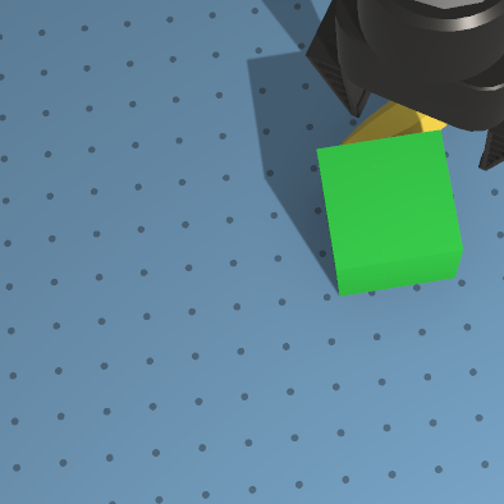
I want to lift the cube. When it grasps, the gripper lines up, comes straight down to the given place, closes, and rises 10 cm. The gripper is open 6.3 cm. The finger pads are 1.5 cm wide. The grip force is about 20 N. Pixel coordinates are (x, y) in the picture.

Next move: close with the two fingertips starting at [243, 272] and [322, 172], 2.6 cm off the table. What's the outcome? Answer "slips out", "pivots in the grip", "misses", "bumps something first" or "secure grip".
bumps something first
